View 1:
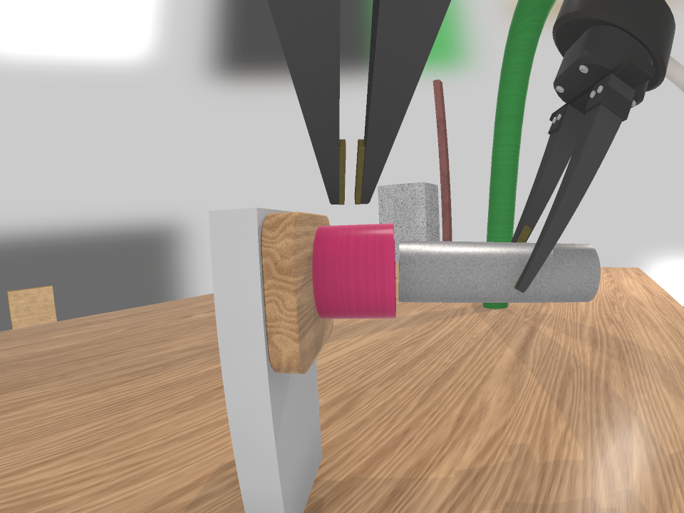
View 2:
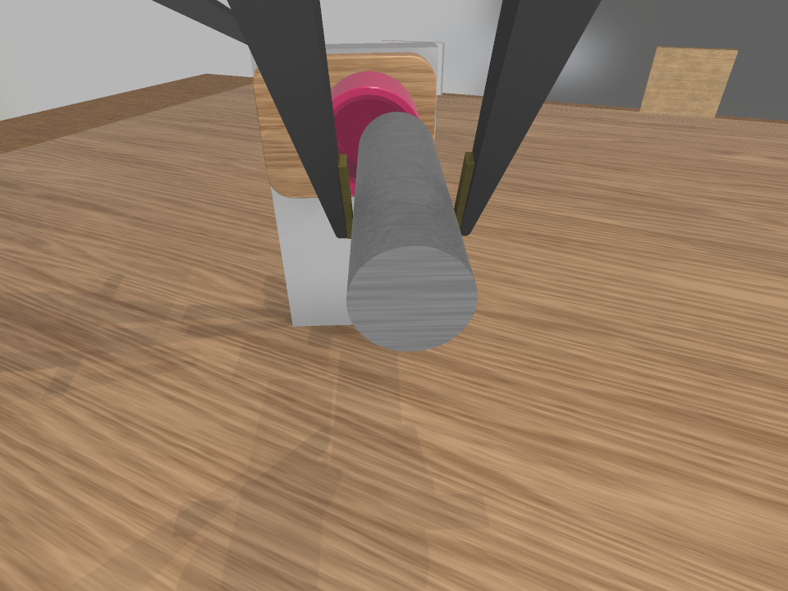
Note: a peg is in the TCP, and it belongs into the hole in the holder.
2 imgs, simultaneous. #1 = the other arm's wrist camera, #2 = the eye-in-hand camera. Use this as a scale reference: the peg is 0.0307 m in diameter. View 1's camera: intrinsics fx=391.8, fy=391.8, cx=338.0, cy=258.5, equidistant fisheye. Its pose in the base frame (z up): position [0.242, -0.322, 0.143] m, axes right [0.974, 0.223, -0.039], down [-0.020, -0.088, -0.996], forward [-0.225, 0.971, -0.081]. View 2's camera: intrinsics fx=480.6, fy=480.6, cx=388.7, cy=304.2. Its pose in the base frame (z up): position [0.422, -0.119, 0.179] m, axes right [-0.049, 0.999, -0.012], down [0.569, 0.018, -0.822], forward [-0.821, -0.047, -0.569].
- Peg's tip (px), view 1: (399, 271)
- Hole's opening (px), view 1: (395, 270)
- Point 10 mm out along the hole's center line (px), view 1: (416, 270)
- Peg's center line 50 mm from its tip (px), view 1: (496, 272)
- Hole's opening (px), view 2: (369, 146)
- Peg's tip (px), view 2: (396, 151)
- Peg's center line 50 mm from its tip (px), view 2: (401, 204)
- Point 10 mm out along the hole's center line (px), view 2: (369, 154)
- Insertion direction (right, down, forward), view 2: [-0.03, -0.57, 0.82]
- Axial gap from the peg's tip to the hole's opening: 2 mm
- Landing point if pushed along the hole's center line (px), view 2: (396, 149)
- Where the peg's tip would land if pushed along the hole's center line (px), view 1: (395, 271)

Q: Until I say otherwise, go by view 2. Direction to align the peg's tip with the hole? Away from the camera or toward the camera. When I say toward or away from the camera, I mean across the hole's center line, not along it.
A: Toward

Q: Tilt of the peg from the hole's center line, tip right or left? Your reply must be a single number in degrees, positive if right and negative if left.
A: 0

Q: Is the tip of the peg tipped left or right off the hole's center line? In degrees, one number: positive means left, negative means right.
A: 0

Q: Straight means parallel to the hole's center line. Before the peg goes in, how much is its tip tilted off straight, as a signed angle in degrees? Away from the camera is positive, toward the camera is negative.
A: -2°

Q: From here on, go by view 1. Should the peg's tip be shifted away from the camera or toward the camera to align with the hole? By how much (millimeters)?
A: Toward, 11 mm

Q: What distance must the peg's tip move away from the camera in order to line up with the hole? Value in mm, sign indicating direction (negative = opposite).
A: -11
